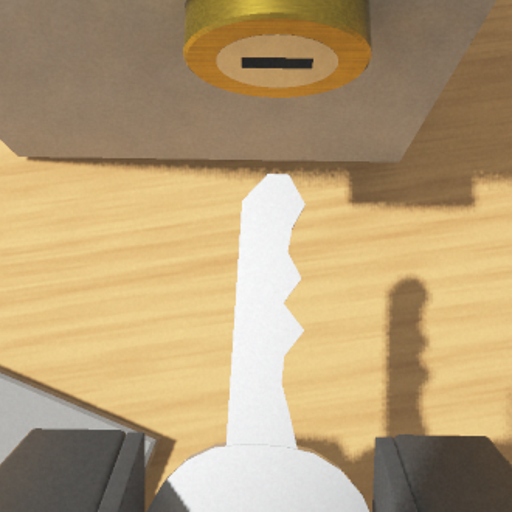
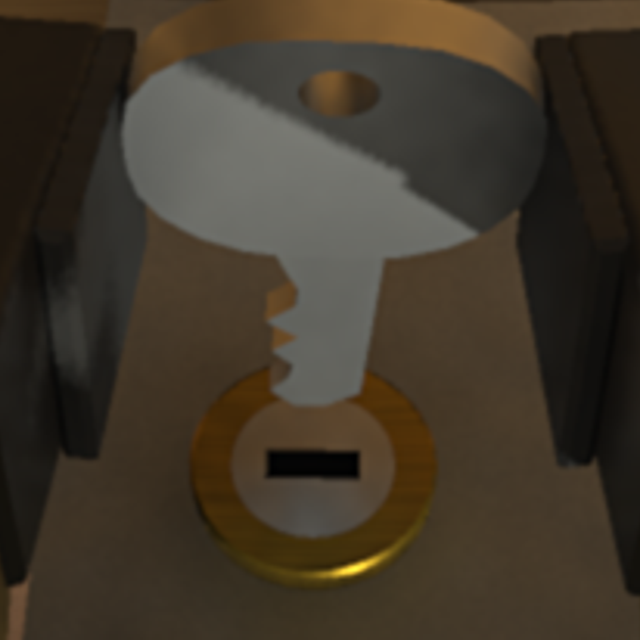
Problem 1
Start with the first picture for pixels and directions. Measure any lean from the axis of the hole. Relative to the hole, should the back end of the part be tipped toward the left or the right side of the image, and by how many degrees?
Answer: Toward the right side, 2.4 degrees
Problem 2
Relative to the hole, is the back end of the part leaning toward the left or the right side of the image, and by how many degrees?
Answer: Toward the left side, 2.4 degrees
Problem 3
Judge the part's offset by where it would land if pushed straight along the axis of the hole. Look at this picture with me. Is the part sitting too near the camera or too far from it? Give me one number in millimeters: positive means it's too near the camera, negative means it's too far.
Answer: -2 mm
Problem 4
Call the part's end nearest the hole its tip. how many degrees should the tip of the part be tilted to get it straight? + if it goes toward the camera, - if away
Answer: -2.8°
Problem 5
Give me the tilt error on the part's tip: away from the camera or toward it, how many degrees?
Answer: Toward the camera, 2.8°
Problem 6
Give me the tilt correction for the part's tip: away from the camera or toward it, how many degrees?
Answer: Away from the camera, 2.8°
